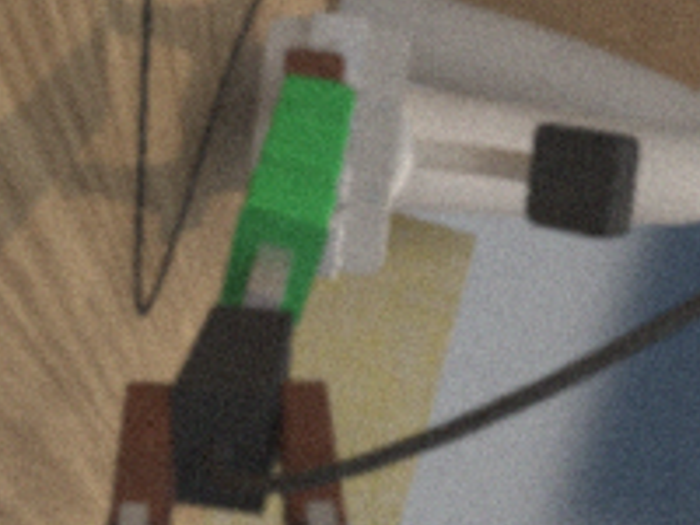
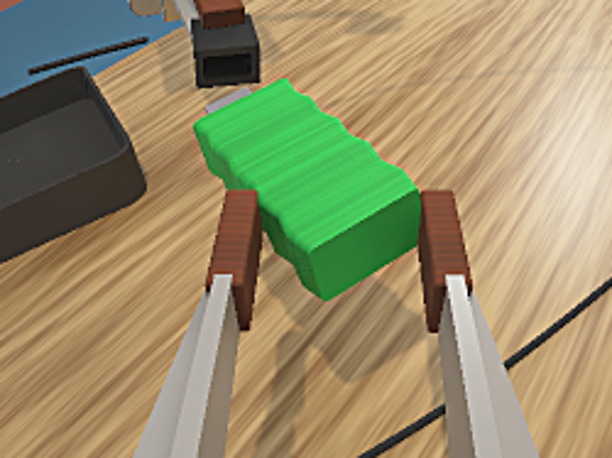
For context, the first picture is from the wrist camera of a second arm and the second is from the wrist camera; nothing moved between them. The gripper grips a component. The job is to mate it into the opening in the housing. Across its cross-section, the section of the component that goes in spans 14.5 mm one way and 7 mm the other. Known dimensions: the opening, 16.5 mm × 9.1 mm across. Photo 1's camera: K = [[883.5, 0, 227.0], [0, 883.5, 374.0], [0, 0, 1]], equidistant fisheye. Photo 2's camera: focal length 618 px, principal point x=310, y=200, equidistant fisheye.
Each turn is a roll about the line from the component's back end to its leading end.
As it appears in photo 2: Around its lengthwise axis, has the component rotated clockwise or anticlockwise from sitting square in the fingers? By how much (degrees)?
11° anticlockwise

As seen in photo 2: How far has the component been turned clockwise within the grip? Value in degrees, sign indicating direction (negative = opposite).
-11

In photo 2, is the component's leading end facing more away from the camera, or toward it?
away
